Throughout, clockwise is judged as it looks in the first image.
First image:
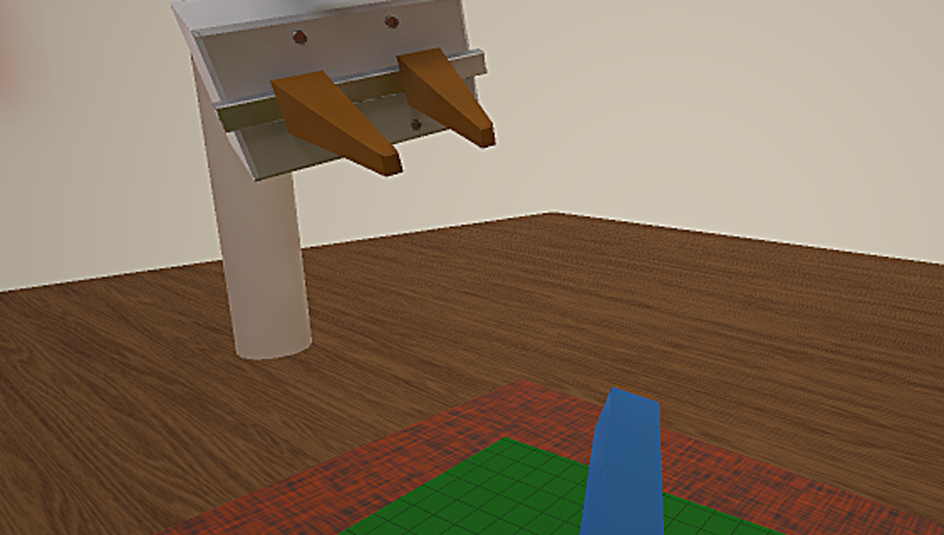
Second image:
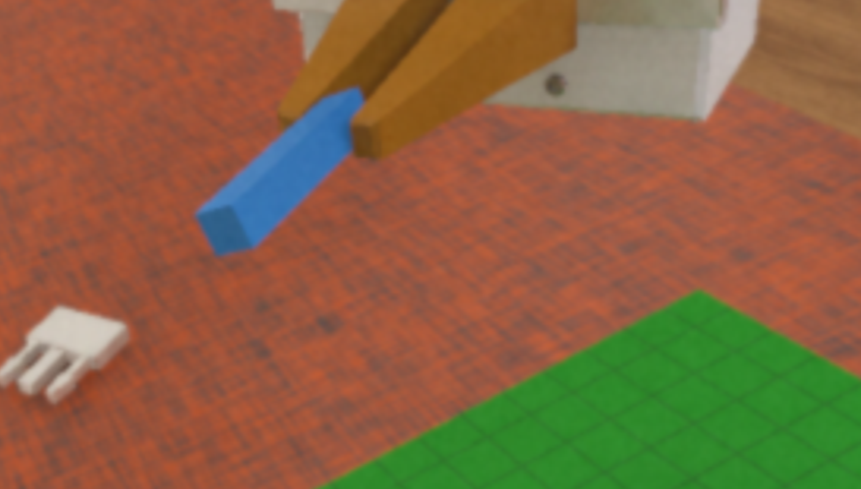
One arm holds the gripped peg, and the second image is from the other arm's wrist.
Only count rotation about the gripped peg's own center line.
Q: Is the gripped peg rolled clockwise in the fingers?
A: Yes

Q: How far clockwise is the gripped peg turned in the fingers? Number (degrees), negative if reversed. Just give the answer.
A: 21
